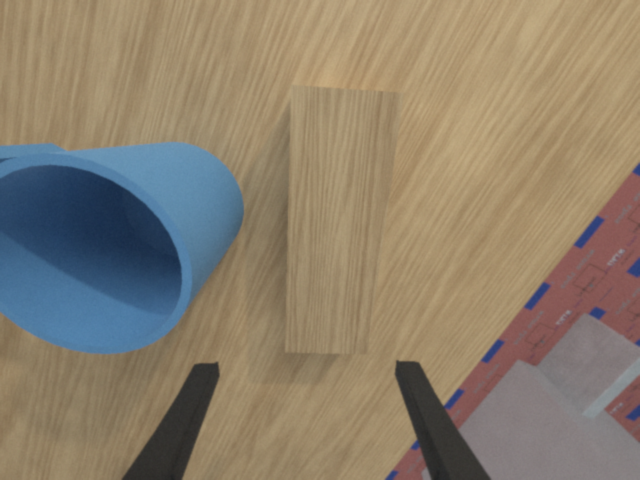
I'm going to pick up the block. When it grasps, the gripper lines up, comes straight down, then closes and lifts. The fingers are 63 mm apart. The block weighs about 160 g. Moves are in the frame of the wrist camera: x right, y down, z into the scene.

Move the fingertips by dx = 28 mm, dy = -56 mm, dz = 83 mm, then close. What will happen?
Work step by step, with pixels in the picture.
Open fingertips: (307, 223) and (406, 223)
Their height above the table: 8 mm
Way in: a finger hits the block at (306, 240).
Answer: A finger hits the block on the way in.

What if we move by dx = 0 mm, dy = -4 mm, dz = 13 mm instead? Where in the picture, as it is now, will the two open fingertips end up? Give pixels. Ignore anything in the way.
(230, 343) and (386, 342)

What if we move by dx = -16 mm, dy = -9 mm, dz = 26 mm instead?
(202, 323) and (344, 323)

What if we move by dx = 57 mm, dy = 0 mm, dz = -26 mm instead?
(400, 410) and (626, 407)

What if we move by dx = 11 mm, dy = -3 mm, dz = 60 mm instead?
(275, 317) and (387, 316)

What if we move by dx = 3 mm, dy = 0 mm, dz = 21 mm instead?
(243, 348) and (390, 347)

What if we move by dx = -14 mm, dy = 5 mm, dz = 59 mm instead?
(229, 330) and (343, 329)

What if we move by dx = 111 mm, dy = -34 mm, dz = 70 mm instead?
(448, 260) and (552, 260)
